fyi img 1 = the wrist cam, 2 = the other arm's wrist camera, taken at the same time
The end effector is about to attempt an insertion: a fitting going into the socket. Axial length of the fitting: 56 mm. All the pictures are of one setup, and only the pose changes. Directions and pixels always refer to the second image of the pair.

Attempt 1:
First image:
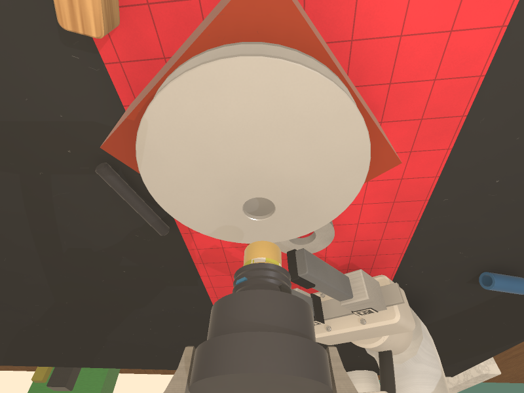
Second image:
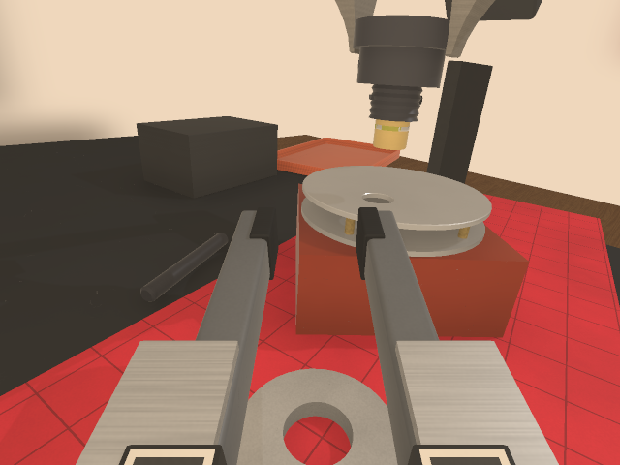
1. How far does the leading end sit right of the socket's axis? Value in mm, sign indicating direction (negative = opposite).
2.3
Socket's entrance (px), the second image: (377, 197)

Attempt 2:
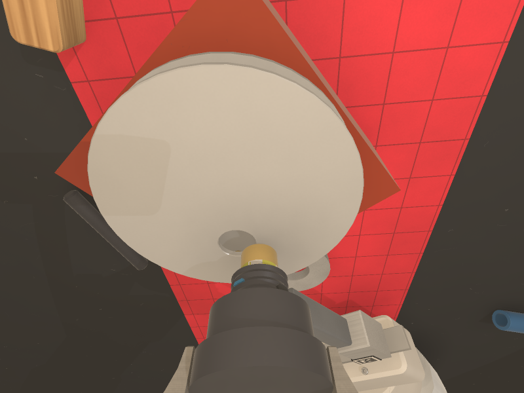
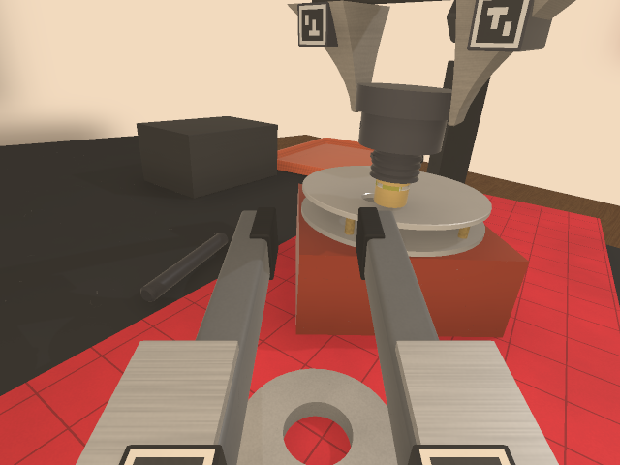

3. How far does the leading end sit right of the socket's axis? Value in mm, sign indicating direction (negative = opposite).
6.6
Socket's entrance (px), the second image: (377, 197)

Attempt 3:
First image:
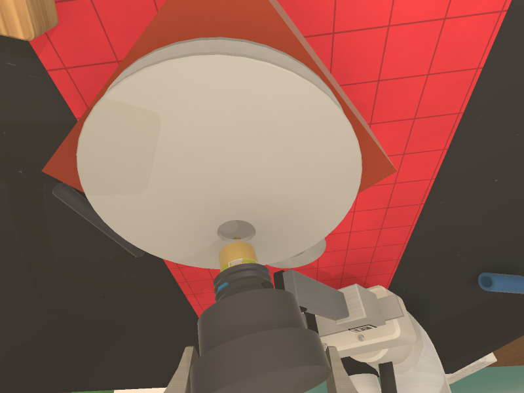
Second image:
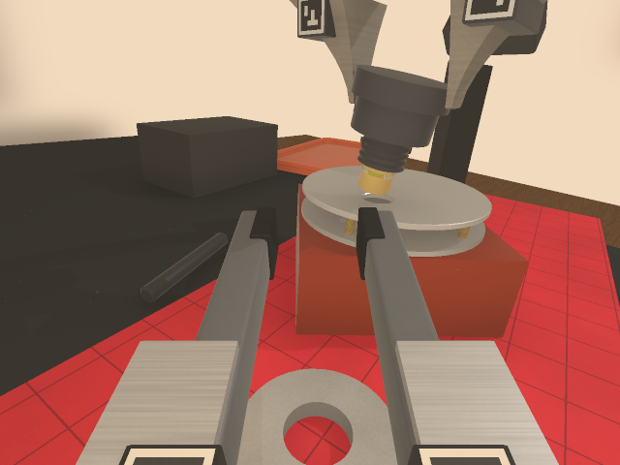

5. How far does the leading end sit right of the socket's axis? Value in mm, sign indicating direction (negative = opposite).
-3.0
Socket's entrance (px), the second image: (377, 197)

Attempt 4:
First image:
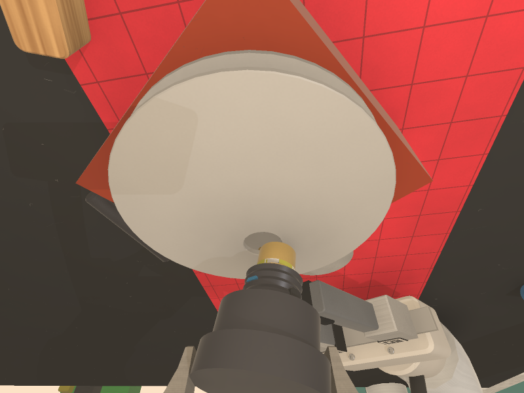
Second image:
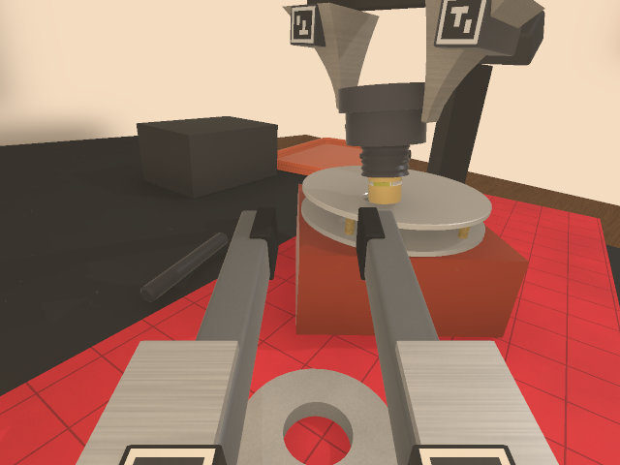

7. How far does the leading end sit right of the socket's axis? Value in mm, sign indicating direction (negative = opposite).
3.9
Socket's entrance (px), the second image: (377, 197)

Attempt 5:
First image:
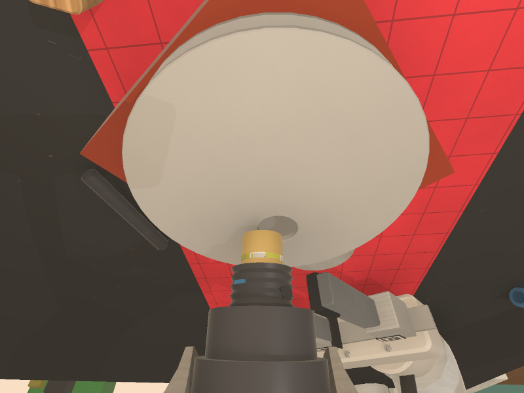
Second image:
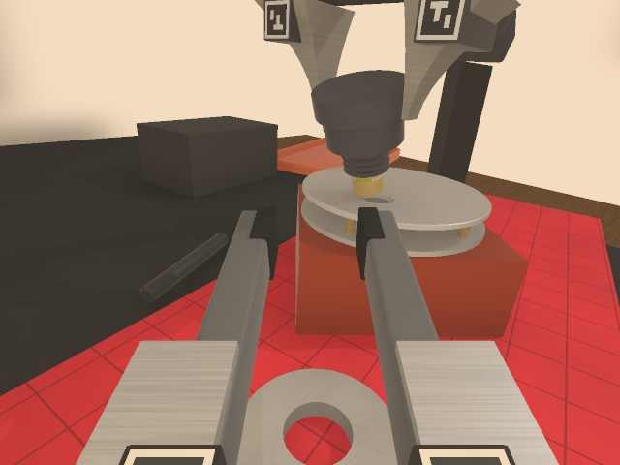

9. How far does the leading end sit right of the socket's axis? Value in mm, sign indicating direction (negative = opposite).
-5.9
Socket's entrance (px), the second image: (377, 197)
